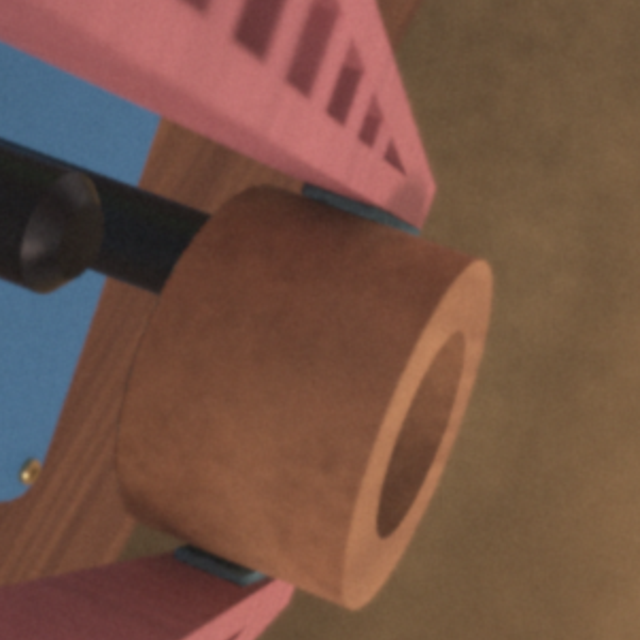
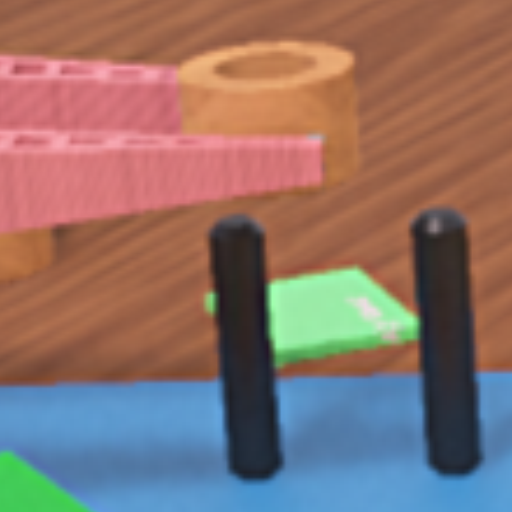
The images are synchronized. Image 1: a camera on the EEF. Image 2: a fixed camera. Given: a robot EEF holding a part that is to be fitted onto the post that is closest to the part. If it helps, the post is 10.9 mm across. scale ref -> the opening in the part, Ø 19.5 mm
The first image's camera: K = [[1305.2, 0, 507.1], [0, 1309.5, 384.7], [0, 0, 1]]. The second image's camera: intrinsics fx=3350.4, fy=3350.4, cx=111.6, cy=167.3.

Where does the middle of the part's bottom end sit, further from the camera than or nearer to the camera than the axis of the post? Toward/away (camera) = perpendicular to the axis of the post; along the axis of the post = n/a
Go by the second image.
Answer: Nearer
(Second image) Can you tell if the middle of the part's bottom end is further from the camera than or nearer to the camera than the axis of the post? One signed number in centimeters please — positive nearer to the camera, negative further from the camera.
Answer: 0.7
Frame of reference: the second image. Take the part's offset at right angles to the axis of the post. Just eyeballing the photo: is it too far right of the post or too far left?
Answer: It's too far right.
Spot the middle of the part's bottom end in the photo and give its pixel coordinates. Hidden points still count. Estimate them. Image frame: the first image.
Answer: (213, 355)
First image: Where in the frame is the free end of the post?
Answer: (81, 241)
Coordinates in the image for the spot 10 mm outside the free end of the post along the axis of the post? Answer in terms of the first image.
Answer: (186, 280)
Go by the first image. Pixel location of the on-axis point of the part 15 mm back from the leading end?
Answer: (364, 413)
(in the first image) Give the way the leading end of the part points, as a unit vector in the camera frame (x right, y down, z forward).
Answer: [-0.93, -0.34, 0.15]
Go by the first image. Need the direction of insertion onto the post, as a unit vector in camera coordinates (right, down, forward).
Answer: [-0.93, -0.34, 0.15]
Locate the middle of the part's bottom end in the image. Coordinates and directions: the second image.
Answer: (273, 172)
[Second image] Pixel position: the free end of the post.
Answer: (234, 220)
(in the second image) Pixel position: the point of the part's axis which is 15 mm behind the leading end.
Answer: (267, 95)
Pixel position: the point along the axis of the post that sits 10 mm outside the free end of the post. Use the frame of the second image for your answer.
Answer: (230, 169)
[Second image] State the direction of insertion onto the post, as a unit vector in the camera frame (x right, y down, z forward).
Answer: [0.09, 0.95, 0.28]
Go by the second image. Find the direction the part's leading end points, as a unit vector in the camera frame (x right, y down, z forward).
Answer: [0.09, 0.96, 0.28]
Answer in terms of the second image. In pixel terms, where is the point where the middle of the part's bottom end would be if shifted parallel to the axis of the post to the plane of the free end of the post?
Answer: (277, 228)
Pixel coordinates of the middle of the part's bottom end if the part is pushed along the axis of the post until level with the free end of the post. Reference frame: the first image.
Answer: (107, 314)
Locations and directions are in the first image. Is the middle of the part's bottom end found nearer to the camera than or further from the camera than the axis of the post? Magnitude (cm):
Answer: 0.9 cm further
